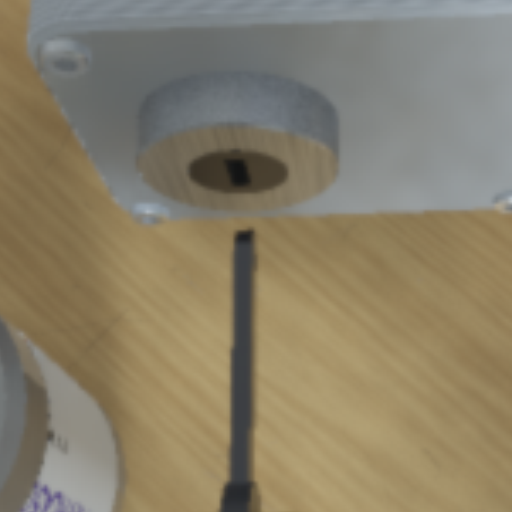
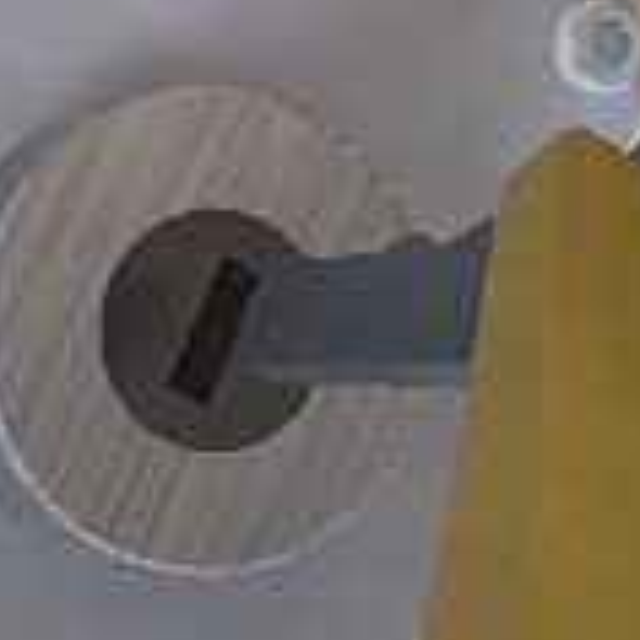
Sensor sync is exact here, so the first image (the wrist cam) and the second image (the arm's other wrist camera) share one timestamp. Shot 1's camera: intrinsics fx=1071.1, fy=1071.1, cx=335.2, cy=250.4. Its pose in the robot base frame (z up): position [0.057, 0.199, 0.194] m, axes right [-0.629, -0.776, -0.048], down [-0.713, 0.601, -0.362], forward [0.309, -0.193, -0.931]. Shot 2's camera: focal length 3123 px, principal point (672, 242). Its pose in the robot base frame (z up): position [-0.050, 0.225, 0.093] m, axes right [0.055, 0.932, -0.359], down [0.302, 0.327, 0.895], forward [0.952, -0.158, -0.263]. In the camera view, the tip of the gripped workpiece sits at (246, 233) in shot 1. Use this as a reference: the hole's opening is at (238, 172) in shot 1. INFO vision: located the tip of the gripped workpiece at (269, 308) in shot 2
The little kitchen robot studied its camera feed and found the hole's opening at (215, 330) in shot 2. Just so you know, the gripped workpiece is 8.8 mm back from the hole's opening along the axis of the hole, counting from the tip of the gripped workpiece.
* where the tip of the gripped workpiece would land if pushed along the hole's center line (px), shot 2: (203, 311)
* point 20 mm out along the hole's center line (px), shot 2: (374, 325)
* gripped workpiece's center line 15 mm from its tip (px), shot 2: (394, 303)
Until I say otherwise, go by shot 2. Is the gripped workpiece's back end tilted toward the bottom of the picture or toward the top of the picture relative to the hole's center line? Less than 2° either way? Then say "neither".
neither
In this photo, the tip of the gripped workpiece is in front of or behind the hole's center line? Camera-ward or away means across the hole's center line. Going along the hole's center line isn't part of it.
in front
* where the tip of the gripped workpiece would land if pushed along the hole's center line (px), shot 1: (247, 174)
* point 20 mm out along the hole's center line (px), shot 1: (235, 310)
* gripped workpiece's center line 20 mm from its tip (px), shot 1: (244, 376)
